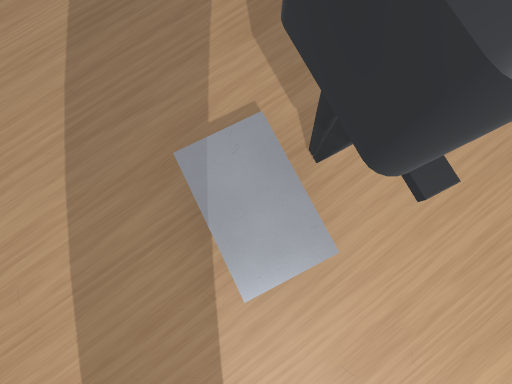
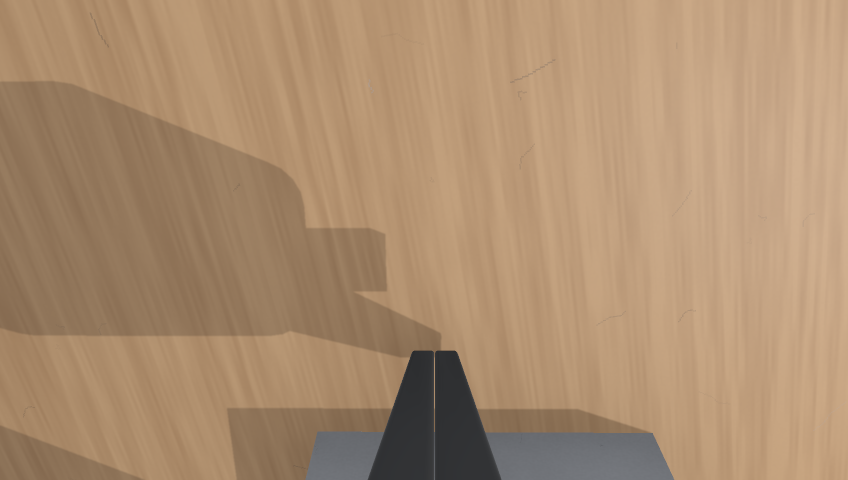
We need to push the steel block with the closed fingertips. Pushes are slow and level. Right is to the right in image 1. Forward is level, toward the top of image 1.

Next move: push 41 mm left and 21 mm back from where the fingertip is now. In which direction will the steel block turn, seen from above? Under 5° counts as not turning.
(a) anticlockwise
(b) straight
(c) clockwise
a
